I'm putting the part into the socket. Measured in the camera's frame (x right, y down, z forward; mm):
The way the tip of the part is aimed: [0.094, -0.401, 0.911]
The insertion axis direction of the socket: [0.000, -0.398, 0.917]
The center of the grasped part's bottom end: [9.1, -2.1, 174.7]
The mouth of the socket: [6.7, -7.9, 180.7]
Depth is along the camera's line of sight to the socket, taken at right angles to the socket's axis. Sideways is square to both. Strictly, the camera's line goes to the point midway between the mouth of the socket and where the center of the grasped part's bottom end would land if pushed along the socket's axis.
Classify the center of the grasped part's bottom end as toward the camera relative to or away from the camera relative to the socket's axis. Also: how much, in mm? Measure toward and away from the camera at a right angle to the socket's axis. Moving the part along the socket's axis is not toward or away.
Away, 3.2 mm
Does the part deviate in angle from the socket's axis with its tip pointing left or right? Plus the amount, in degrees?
Right, 5 deg
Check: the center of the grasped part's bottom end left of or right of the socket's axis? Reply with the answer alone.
Right
